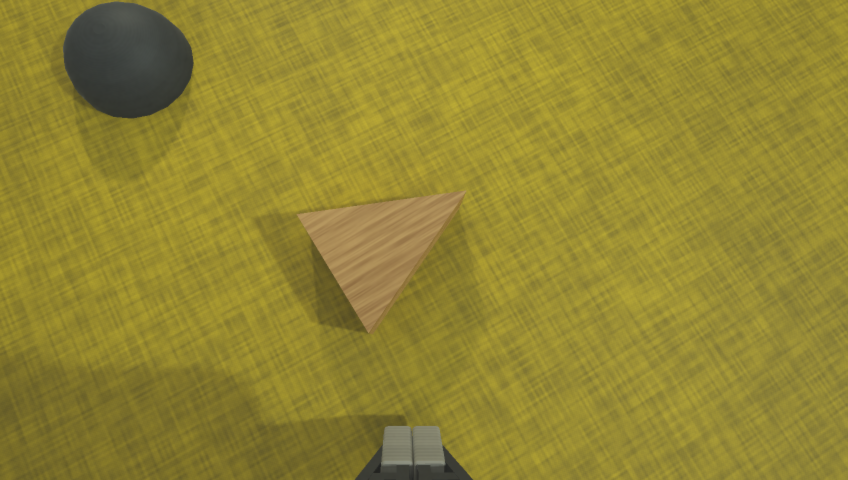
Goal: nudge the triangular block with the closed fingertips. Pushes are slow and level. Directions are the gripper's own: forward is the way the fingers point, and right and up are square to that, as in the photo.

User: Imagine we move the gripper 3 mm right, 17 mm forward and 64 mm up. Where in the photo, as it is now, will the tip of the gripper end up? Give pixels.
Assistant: [421, 241]

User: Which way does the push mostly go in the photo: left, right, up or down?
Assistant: up

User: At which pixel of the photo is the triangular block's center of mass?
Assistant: [379, 250]

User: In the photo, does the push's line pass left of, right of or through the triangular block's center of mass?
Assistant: Right of it

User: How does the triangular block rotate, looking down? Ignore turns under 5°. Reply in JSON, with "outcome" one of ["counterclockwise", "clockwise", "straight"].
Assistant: {"outcome": "counterclockwise"}

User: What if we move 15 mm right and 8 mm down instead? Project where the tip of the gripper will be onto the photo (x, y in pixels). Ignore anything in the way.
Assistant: [458, 472]

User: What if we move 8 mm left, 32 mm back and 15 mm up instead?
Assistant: [383, 447]

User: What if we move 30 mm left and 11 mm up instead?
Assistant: [315, 413]

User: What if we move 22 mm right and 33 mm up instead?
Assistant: [484, 344]

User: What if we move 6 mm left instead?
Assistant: [393, 447]
